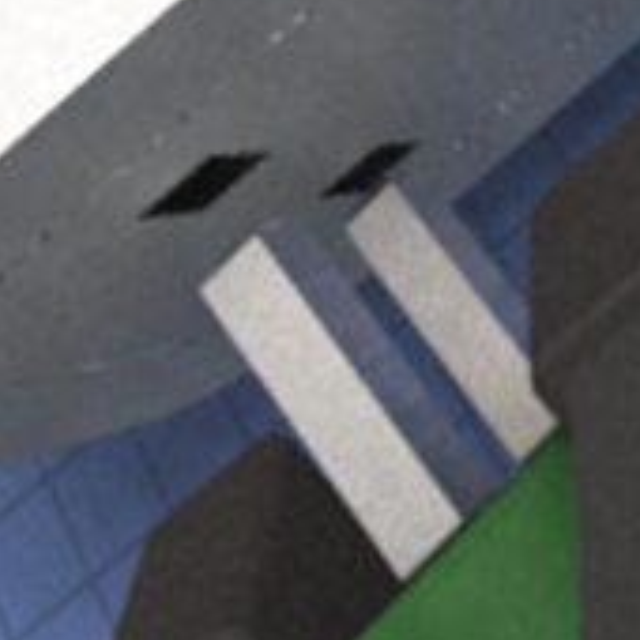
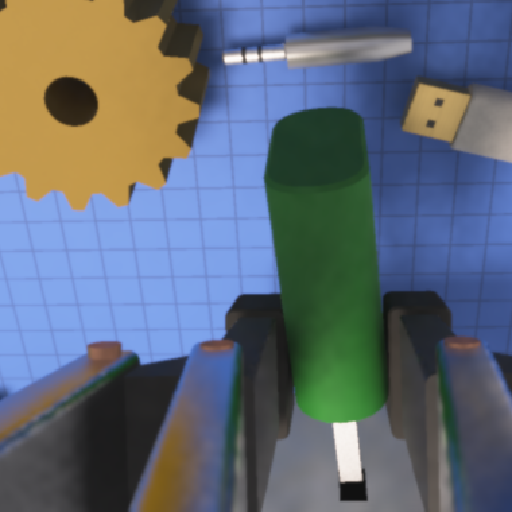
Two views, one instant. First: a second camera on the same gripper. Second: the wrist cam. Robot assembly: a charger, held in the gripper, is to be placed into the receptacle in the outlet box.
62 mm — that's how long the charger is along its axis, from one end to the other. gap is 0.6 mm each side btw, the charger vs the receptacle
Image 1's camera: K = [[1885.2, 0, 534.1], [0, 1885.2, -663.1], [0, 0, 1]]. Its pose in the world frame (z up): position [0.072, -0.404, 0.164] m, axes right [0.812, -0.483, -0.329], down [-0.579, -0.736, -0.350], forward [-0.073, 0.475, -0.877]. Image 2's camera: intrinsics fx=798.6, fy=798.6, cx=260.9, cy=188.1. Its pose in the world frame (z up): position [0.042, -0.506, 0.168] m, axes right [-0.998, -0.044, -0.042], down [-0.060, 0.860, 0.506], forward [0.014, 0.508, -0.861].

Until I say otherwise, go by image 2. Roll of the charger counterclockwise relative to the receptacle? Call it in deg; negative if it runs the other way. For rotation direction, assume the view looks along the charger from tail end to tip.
-1

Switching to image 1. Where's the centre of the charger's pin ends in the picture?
(318, 215)

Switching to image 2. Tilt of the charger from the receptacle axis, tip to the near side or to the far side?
near side

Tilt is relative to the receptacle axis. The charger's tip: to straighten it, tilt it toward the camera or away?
Away, by 6°.

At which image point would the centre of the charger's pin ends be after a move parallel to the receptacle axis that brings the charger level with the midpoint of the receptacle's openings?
(349, 439)

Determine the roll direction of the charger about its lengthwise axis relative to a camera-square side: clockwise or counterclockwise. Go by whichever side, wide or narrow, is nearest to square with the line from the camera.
clockwise

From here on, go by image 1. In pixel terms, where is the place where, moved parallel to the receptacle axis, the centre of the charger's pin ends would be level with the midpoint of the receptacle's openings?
(295, 176)

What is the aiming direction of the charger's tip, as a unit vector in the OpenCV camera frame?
[-0.66, -0.65, 0.38]

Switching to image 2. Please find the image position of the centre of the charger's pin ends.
(349, 430)

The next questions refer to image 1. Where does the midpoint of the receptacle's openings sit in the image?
(295, 176)

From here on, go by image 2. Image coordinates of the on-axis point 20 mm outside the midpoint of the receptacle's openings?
(348, 365)

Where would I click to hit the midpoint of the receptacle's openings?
(349, 439)

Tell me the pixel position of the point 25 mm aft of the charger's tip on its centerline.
(337, 326)

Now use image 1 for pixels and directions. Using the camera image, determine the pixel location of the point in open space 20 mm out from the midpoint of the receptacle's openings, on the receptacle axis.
(484, 500)

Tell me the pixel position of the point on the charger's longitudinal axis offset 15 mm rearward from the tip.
(483, 439)

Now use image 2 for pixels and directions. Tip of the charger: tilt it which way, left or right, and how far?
4° to the left

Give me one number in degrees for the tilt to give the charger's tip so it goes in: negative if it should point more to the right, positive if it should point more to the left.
+4°

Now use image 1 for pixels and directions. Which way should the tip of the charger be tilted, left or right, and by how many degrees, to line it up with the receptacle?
Right, 6 degrees

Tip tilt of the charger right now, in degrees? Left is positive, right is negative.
+6°
